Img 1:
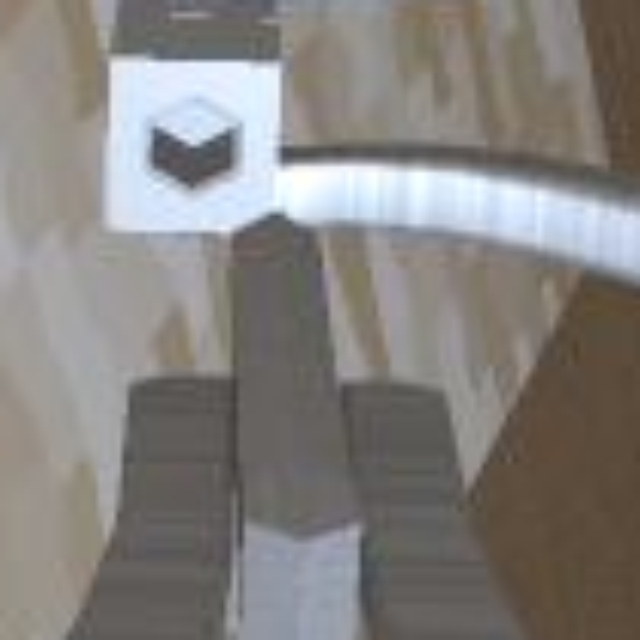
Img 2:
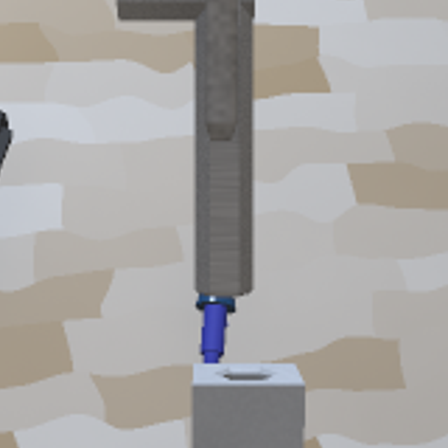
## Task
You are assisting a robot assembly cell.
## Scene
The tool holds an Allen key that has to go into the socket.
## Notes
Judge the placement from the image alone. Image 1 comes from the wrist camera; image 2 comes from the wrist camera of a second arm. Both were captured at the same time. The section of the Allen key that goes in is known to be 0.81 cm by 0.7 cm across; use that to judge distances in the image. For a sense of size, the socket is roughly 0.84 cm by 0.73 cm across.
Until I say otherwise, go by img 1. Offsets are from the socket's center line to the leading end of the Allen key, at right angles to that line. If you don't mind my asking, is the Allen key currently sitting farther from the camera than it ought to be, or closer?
farther

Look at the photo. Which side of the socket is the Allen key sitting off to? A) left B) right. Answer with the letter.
B

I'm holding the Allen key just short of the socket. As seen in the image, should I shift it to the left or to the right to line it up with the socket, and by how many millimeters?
To the left, 6.6 mm

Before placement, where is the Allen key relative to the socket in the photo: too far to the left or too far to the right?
It's too far to the right.
